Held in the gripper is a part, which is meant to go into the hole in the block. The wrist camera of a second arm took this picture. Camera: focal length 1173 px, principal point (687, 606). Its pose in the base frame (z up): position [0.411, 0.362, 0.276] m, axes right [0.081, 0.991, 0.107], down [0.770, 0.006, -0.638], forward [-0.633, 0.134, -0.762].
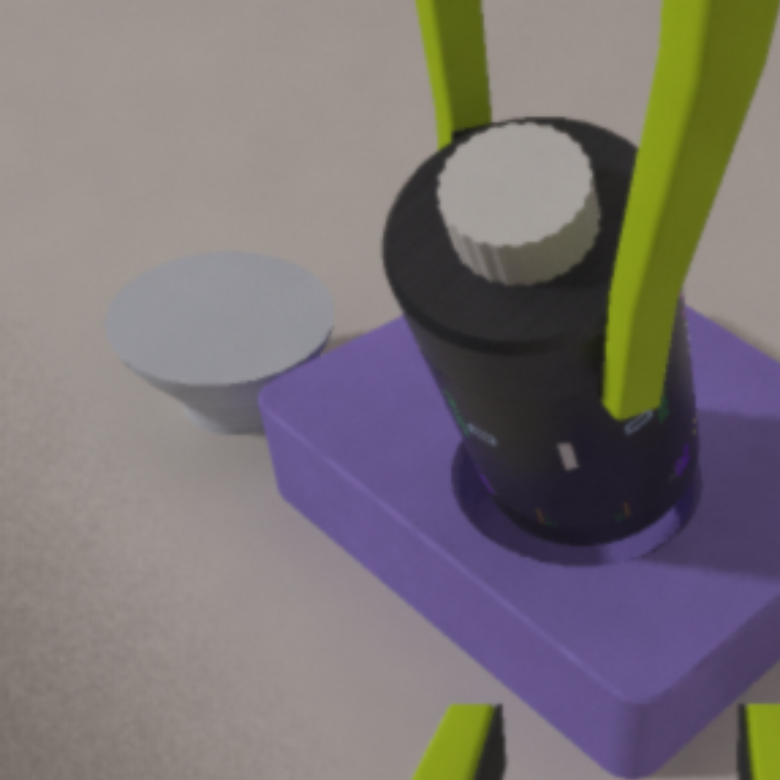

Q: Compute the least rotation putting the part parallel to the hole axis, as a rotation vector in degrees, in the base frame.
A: [-11, -17, 0]

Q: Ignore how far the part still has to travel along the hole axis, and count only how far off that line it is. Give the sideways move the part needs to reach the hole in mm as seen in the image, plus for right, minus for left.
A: -3.1 mm

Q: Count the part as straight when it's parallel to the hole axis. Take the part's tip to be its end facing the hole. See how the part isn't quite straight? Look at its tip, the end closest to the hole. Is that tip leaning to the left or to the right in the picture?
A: Right

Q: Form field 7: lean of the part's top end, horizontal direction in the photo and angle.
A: Left, 10°

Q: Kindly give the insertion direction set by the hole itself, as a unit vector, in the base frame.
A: [0.00, 0.00, -1.00]

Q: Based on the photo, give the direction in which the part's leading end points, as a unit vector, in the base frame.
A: [-0.29, 0.19, -0.94]

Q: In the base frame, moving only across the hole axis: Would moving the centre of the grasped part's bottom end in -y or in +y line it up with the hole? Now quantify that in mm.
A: -y, 3.0 mm

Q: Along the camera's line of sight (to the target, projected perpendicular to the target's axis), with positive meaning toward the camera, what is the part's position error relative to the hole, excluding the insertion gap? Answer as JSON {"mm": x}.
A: {"mm": 1.8}

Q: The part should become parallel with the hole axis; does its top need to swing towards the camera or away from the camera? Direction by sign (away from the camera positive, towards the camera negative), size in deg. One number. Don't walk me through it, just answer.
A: +18

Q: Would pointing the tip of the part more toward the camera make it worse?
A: No
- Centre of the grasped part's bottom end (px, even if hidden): (590, 449)
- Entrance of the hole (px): (578, 473)
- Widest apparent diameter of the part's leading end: 205 px
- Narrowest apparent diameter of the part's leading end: 177 px
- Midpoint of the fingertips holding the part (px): (544, 305)
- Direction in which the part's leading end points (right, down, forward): [0.07, 0.37, 0.92]
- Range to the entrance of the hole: 34.4 cm
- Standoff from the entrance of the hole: 11.3 mm
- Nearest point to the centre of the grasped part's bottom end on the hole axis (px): (579, 444)
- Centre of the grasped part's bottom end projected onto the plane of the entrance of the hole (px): (588, 478)
